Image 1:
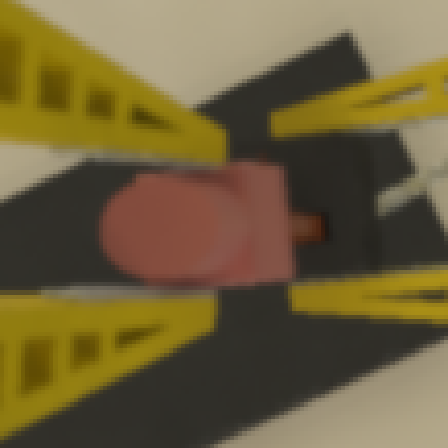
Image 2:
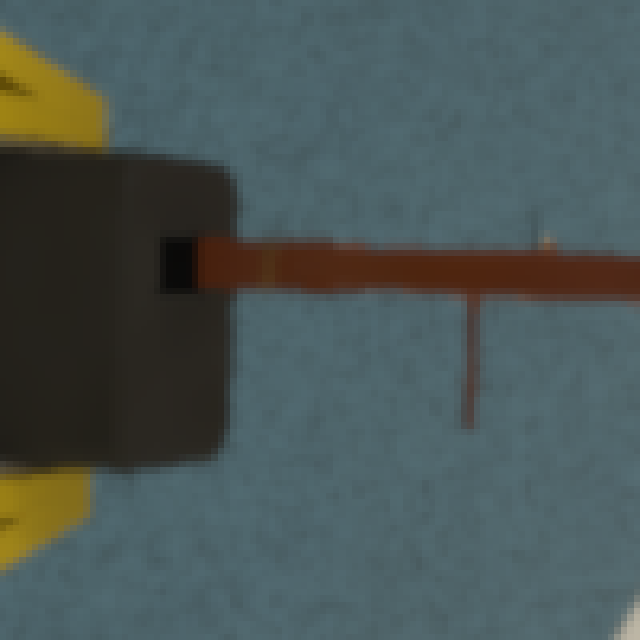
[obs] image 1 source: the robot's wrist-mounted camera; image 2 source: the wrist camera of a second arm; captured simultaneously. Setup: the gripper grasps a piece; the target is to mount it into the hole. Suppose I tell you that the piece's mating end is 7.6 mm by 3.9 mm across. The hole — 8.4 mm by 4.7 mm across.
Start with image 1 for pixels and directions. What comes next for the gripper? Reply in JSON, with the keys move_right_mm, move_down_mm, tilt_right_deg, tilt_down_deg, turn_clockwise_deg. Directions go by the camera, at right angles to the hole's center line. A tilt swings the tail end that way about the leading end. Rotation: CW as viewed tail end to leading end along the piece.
{"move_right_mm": 0.0, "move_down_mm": -0.2, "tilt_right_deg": 0, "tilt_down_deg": 0, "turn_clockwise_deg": 0}
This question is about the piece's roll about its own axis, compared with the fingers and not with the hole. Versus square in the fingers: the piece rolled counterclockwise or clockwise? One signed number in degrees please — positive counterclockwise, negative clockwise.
10.4
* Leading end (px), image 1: (300, 230)
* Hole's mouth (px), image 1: (303, 229)
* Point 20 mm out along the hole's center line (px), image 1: (276, 229)
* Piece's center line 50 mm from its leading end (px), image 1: (220, 229)
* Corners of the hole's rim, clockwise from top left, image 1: (278, 218), (326, 212), (329, 240), (281, 246)
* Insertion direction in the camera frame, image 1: [0.27, 0.02, 0.96]
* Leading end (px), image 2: (215, 263)
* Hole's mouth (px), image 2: (181, 264)
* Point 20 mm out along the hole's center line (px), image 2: (424, 273)
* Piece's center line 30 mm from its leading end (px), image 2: (594, 277)
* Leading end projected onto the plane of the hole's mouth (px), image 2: (181, 262)
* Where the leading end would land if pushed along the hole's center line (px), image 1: (303, 230)
